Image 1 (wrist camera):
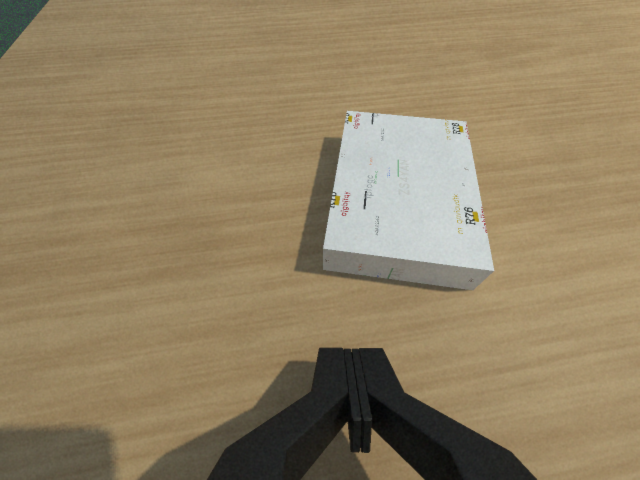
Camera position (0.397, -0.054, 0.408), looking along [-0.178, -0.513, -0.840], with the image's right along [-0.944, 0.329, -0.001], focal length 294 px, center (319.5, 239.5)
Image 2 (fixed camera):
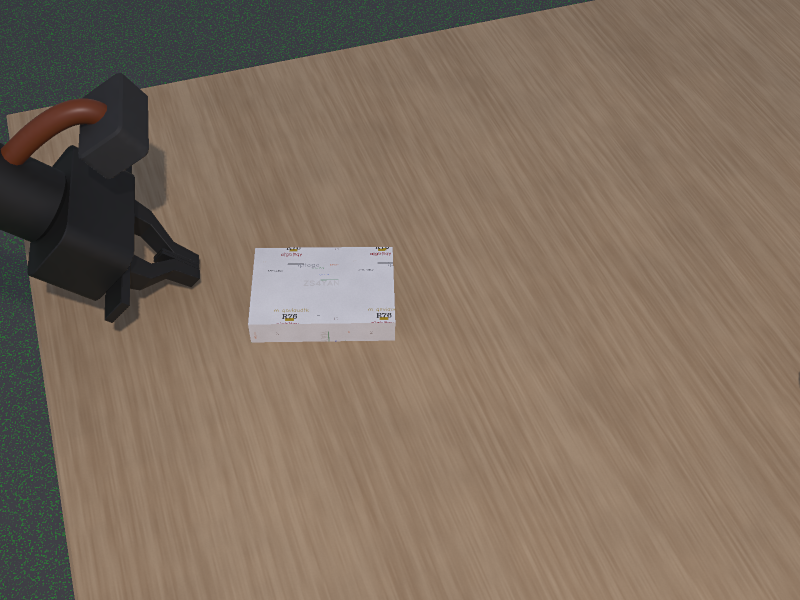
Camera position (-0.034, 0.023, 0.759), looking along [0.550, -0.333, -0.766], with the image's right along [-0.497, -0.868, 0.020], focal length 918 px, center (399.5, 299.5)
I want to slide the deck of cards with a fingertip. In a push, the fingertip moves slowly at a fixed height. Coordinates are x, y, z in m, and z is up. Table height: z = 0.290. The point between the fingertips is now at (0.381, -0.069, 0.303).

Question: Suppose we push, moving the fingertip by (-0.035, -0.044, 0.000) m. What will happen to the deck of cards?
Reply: It slides along with almost no turn.

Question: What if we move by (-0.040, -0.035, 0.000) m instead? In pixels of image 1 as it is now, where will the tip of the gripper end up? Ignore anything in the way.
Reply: (406, 245)

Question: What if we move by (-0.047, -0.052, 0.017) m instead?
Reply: (413, 184)

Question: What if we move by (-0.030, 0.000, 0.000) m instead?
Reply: (427, 332)

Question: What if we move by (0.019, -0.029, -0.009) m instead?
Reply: (277, 310)
